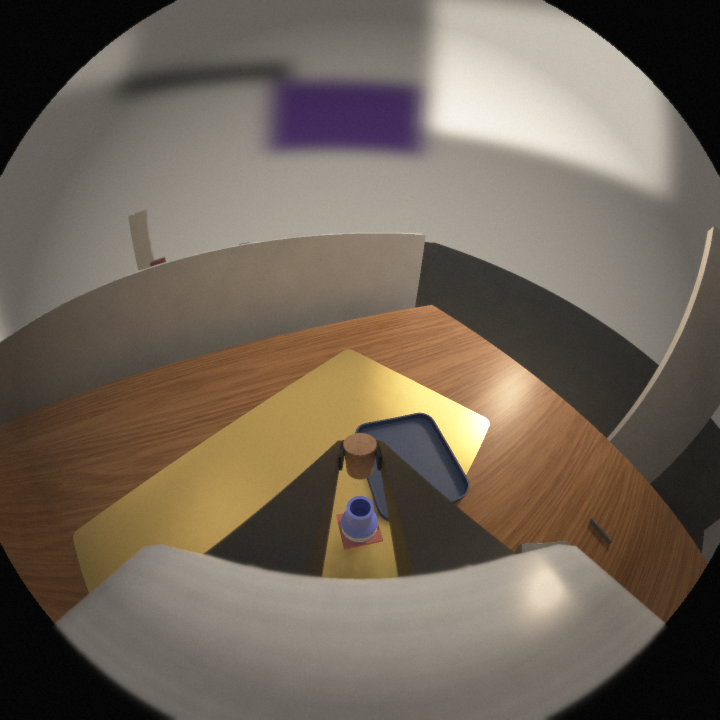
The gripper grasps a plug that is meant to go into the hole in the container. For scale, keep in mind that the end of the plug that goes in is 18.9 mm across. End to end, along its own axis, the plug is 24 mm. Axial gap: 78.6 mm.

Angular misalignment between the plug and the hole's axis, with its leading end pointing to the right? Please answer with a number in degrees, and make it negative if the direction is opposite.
+2
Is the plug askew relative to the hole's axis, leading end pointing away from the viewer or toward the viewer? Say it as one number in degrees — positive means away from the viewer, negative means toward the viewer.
-7
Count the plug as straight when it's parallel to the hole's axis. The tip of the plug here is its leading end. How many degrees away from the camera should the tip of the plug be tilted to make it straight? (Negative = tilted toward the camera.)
7°
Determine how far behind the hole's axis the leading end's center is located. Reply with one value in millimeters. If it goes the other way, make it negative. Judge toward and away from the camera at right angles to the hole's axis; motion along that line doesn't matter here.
-8.5
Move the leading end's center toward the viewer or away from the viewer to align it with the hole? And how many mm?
away, 8.5 mm
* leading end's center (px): [359, 469]
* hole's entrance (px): [360, 507]
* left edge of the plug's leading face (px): [346, 468]
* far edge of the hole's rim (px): [360, 498]
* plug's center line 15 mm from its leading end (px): [359, 453]
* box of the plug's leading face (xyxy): [346, 459, 373, 479]
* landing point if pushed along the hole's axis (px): [357, 515]
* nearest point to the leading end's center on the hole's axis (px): [363, 459]
